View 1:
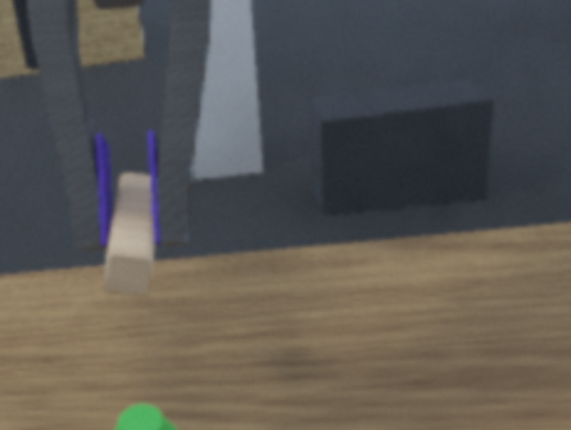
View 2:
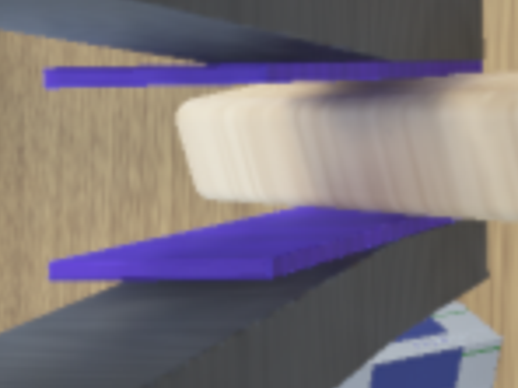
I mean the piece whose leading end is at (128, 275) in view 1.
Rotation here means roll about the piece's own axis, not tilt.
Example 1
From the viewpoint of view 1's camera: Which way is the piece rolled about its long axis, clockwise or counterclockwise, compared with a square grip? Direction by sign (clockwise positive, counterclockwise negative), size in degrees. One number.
12

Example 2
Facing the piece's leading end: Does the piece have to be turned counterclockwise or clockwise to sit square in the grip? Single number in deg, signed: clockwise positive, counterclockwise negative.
-12

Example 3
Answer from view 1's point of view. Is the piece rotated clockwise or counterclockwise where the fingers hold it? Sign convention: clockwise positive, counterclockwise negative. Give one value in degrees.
12

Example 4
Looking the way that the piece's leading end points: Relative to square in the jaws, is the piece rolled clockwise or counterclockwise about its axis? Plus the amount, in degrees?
counterclockwise, 12°
